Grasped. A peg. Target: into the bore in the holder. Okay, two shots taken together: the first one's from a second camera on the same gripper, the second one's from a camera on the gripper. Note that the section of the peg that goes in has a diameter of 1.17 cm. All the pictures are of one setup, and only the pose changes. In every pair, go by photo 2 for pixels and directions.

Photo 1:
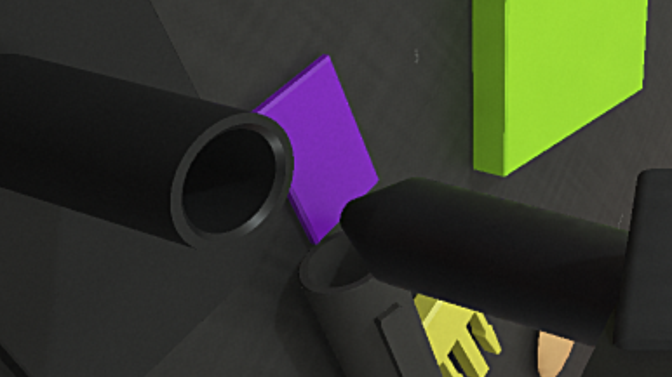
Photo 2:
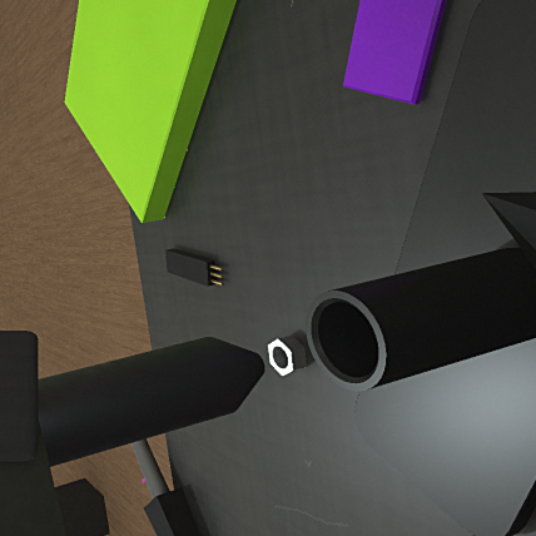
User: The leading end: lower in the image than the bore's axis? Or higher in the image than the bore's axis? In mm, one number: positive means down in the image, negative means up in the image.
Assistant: 0
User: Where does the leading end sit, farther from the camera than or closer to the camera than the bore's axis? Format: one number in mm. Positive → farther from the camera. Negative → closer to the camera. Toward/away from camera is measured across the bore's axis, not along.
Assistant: 0
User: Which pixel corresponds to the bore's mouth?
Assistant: (342, 340)
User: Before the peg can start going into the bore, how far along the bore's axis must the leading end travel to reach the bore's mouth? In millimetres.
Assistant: 16 mm

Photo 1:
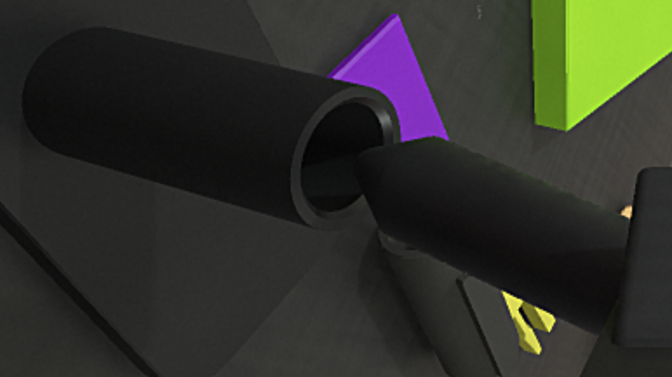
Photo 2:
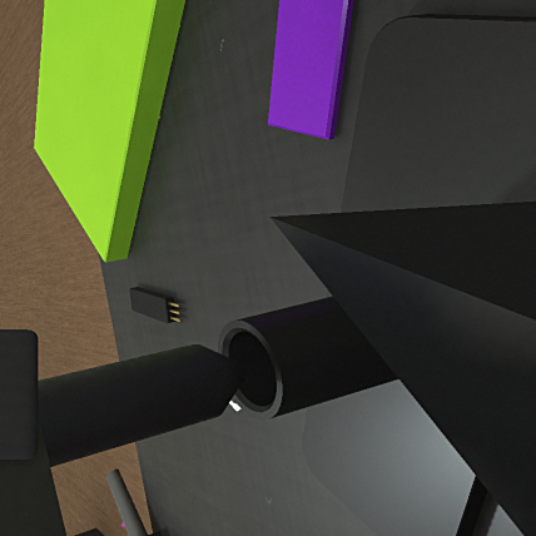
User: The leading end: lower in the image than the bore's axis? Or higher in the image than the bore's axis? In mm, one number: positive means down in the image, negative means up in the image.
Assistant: 0
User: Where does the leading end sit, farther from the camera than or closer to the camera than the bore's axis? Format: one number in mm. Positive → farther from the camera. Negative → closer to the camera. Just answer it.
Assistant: 0
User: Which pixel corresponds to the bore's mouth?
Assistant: (247, 369)
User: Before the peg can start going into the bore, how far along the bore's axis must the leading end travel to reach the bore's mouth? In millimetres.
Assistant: 2 mm
